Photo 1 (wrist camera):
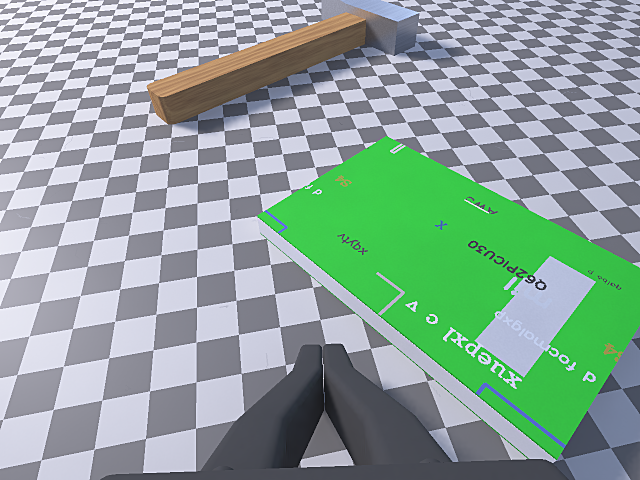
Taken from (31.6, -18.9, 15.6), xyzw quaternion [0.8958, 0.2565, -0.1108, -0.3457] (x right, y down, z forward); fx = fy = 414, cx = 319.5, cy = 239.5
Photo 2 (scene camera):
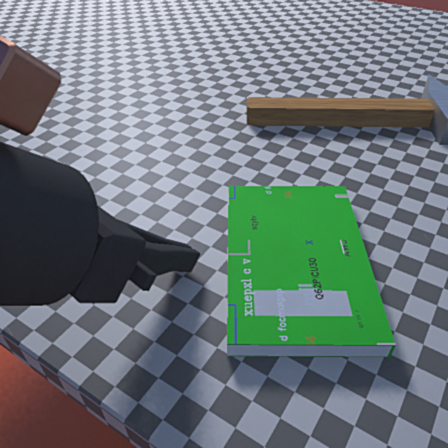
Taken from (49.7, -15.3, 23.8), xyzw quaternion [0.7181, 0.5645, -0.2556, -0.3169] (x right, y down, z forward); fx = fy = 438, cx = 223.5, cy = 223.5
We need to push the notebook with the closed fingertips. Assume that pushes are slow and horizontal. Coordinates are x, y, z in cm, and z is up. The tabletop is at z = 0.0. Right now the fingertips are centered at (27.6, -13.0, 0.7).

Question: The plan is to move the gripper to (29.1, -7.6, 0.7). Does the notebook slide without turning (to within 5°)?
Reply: Yes.

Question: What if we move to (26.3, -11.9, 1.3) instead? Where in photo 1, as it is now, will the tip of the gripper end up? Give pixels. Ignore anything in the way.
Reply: (310, 320)

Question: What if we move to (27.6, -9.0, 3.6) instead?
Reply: (376, 247)

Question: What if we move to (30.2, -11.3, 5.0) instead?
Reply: (419, 299)

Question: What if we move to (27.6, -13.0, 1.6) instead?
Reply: (322, 354)
